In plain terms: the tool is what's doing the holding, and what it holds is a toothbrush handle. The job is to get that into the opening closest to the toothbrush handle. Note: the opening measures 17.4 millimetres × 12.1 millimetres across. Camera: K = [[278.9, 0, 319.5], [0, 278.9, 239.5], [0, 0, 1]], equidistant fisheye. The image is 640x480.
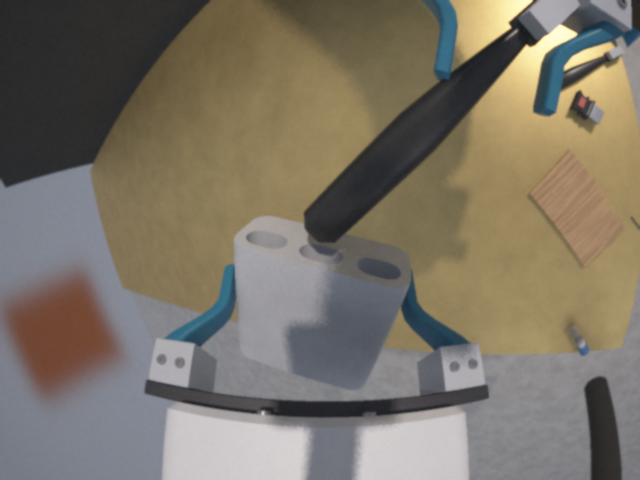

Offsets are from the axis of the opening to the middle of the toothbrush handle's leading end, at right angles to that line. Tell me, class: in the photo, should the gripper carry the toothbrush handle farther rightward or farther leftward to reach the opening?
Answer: It should carry it farther rightward.
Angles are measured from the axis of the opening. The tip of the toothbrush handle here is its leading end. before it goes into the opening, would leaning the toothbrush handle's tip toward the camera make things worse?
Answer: no
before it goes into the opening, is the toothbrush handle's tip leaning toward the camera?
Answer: no
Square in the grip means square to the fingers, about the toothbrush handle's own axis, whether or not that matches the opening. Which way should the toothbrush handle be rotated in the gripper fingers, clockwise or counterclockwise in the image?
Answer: Clockwise
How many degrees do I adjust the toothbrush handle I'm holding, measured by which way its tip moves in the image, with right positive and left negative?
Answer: 32°
